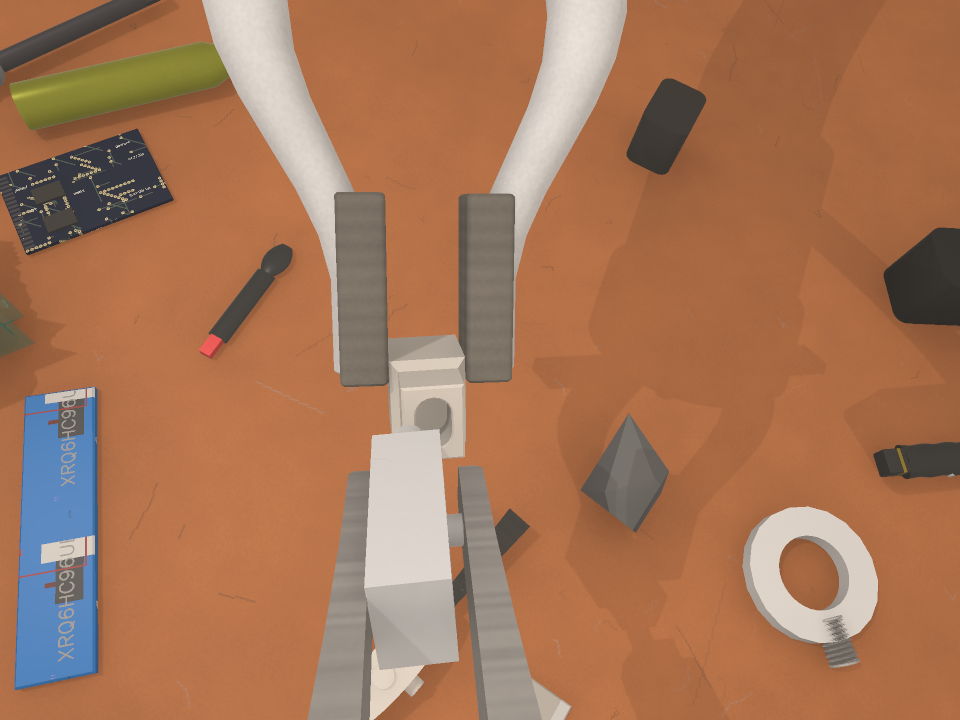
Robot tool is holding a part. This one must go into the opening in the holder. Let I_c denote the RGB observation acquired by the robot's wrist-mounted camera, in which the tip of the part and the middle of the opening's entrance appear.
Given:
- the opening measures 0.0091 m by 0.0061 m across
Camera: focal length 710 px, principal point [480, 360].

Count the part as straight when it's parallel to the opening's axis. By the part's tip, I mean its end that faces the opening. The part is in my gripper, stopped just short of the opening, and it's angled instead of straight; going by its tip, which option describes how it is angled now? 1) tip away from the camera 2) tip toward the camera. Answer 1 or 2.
2

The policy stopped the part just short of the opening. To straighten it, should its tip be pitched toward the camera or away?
Its tip should be pitched away from the camera.

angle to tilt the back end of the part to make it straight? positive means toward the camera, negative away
+11°

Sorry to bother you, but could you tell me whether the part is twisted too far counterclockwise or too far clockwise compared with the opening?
Counterclockwise

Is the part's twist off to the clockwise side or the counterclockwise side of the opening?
counterclockwise

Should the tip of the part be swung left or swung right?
It should be swung left.

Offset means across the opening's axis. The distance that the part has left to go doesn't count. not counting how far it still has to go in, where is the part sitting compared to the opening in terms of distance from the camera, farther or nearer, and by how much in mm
farther, 1.1 mm

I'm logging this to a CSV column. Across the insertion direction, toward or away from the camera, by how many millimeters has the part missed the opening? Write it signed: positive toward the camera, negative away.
-1.1

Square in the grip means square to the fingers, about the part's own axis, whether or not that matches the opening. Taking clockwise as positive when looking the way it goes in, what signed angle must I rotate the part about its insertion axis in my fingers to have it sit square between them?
4°

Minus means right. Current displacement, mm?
4.5 mm
